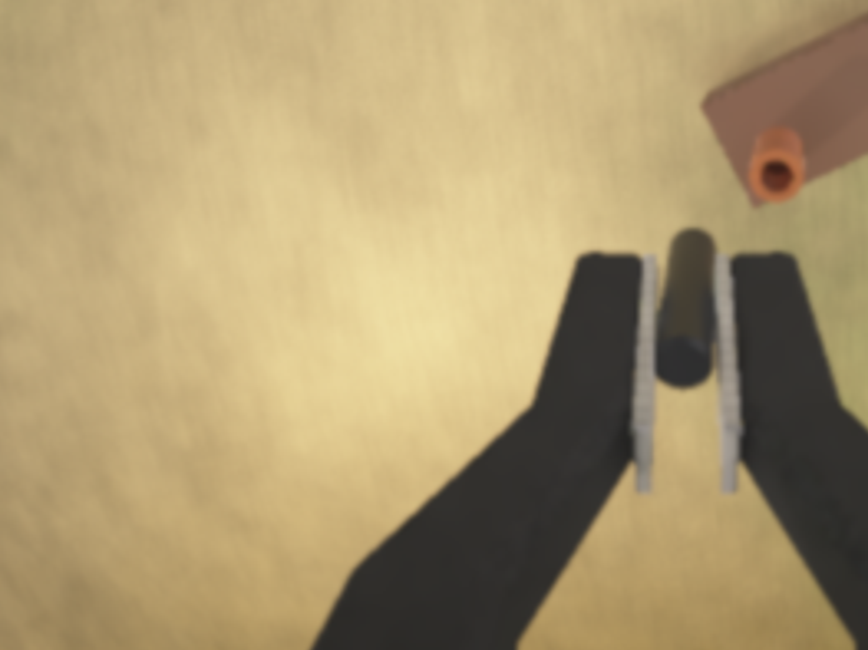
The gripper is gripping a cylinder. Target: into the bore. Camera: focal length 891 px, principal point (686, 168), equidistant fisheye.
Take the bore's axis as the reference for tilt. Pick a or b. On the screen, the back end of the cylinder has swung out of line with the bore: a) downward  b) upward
a
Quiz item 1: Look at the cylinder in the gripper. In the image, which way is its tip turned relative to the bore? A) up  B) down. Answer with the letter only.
A
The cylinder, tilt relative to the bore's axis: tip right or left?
Left
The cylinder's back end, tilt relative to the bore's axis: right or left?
Right
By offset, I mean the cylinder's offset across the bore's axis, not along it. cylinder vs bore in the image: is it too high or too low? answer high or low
high
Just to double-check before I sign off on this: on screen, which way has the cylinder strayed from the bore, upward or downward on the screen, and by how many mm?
Upward, 7.7 mm
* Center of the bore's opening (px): (776, 176)
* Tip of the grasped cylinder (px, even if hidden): (693, 248)
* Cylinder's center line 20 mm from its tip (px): (687, 309)
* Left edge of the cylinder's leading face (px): (674, 248)
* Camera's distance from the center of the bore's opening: 19.7 cm
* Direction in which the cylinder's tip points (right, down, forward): [0.04, -0.29, 0.96]
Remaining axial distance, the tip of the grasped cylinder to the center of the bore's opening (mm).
Hard to tell from nearly end-on: roughly 63 to 84 mm. A side view would help.
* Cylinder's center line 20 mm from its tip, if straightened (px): (674, 301)
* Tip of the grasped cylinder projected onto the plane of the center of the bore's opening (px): (728, 141)
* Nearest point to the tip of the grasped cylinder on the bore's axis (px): (766, 300)
